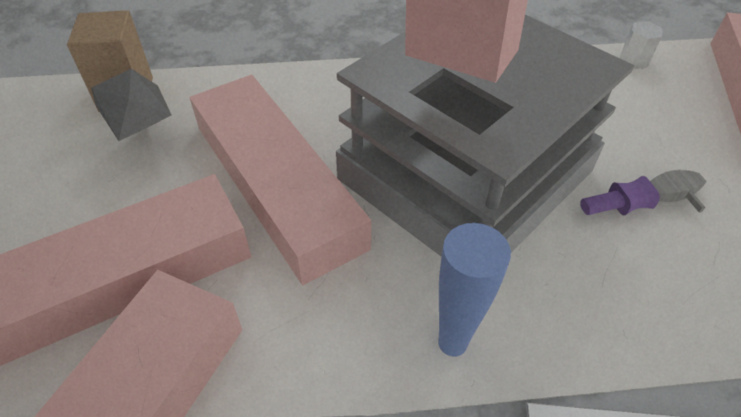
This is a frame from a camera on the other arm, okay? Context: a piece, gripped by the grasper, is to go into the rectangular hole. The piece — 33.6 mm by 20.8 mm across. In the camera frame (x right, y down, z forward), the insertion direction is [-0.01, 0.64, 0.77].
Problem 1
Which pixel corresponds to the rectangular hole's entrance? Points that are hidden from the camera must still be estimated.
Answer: (460, 99)

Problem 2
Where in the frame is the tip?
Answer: (461, 52)

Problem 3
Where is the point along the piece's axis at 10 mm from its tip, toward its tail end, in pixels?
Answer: (464, 27)

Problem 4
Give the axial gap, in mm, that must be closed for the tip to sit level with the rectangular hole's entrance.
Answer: 20.8 mm

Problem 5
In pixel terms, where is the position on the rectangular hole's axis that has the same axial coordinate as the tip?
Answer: (468, 52)

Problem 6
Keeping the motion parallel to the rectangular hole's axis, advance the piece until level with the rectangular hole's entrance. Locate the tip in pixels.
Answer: (454, 99)

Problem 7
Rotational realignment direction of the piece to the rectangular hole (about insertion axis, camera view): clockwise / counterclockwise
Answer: clockwise

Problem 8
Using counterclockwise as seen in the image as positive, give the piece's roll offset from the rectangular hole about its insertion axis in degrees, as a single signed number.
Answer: 14

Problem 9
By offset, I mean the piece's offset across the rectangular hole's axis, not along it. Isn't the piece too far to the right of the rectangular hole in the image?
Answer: No

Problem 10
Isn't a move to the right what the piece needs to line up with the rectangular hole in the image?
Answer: Yes

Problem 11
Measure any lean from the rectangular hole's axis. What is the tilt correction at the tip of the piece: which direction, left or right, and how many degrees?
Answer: Left, 2°

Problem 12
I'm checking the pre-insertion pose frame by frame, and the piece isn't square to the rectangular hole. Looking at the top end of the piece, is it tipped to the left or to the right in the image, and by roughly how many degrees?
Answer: To the left, about 2°

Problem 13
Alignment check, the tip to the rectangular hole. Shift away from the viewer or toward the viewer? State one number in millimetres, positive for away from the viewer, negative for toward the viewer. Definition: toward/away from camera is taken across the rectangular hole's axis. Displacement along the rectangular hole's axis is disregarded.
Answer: 0.5
